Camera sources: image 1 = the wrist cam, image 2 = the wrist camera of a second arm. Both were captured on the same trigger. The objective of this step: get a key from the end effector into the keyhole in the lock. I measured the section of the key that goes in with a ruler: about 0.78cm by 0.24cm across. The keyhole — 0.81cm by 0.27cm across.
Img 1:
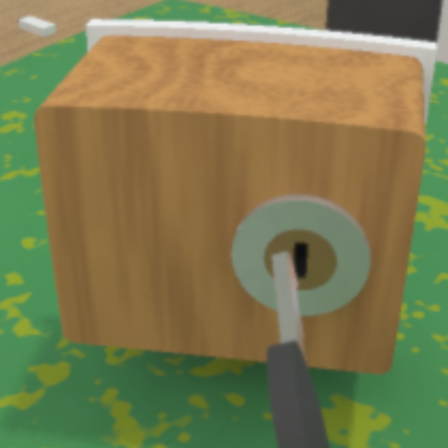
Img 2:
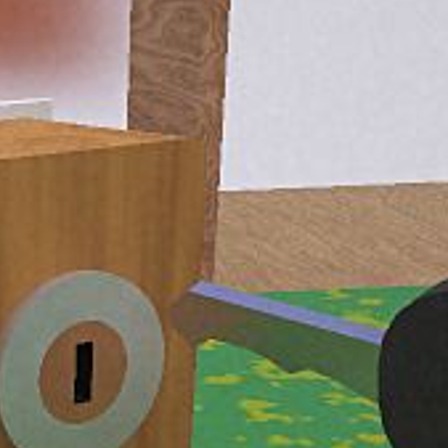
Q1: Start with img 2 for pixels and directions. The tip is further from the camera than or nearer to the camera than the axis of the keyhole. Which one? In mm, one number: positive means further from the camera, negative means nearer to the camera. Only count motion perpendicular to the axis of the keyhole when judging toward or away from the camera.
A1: -6.3
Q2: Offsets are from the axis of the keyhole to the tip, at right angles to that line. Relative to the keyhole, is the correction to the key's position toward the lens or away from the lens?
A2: Away from the lens
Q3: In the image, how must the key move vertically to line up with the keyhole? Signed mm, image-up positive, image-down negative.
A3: -10.7 mm
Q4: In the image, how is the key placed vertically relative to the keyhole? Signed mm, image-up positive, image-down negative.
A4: +10.7 mm
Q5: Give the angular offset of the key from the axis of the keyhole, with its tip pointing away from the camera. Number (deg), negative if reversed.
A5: -12
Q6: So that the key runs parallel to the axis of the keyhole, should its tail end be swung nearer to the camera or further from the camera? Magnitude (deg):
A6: 12° nearer
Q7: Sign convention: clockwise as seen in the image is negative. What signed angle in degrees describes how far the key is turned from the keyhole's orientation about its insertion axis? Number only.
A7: 17
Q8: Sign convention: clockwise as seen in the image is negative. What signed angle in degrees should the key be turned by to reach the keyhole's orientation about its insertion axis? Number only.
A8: -17
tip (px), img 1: (284, 260)
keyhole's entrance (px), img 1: (300, 260)
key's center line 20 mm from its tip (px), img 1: (294, 344)
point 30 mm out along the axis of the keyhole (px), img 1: (280, 362)
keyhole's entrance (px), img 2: (83, 373)
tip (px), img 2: (176, 310)
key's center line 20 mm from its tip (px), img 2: (333, 357)
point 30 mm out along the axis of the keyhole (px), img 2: (245, 440)
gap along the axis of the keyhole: 19.1 mm
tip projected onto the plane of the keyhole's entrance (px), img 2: (77, 279)
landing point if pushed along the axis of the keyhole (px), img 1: (297, 202)
